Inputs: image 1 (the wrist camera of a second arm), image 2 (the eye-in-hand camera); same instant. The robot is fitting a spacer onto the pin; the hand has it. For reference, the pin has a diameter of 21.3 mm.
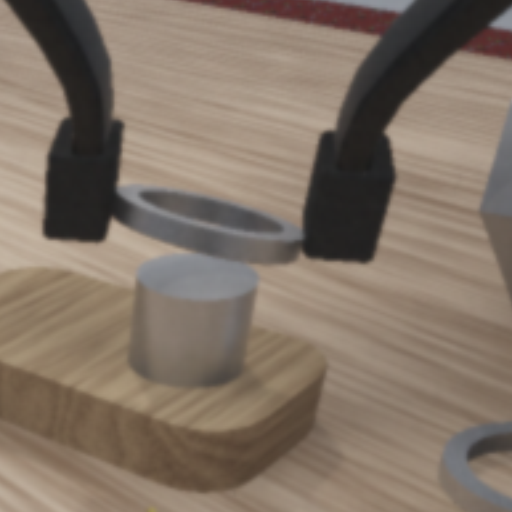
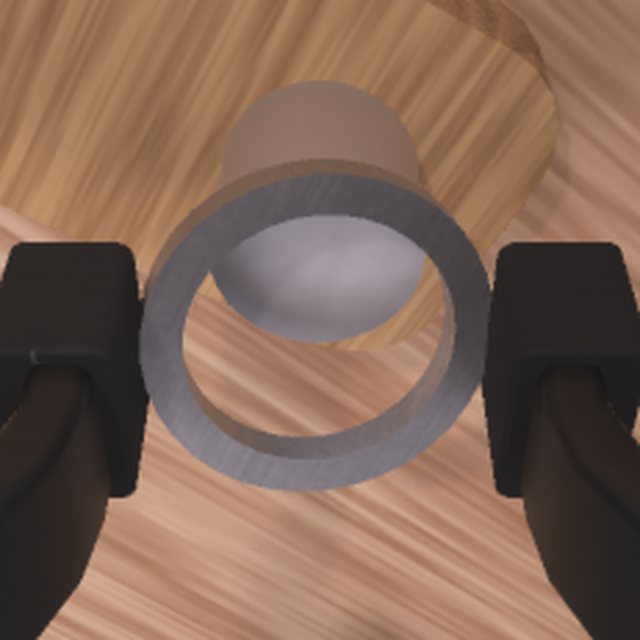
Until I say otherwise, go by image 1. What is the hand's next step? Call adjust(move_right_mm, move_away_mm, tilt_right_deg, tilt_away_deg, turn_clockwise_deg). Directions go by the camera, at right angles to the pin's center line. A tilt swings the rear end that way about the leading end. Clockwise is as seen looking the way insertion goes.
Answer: adjust(0.0, 2.1, -10, -10, 0)
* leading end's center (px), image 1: [202, 235]
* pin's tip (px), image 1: [197, 275]
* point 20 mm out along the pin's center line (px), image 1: [213, 157]
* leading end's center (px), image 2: [314, 323]
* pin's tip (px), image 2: [316, 257]
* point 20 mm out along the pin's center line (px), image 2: [310, 391]
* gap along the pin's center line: 7.9 mm
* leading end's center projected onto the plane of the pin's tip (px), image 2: [316, 274]
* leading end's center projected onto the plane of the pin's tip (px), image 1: [196, 280]
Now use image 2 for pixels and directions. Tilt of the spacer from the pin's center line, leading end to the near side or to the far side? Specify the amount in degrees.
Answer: far side, 10°
